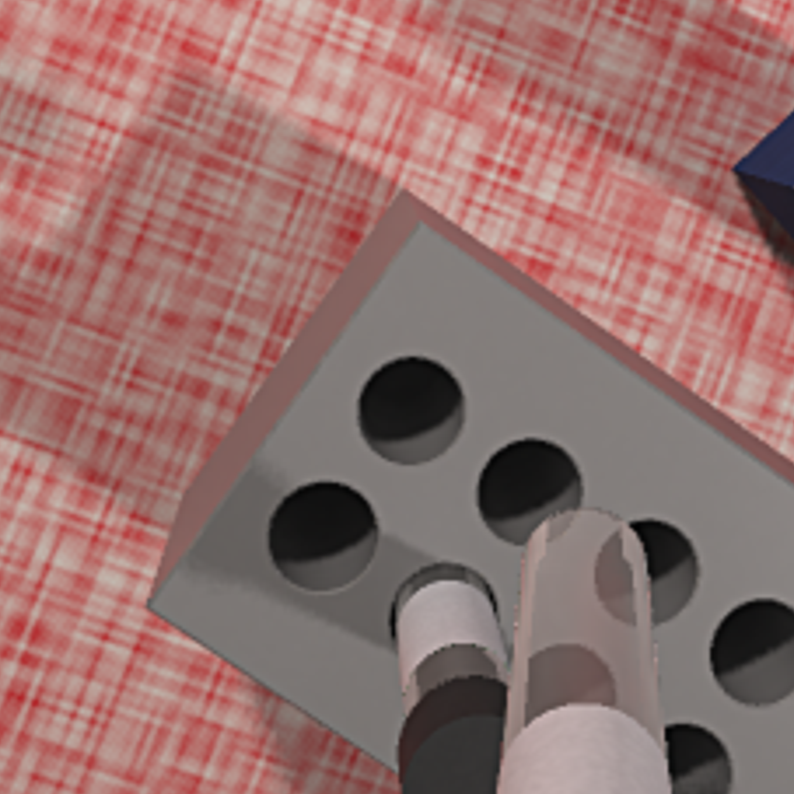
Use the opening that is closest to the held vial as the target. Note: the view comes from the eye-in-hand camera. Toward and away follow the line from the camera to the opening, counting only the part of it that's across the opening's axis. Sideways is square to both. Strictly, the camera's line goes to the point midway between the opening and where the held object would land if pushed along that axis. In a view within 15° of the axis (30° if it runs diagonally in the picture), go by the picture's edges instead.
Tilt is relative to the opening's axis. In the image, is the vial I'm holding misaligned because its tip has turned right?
Yes
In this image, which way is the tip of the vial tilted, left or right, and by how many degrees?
Right, 9 degrees
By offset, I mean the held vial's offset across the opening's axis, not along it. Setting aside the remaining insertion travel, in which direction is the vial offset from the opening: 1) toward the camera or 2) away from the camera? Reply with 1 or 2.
1
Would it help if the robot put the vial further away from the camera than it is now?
Yes
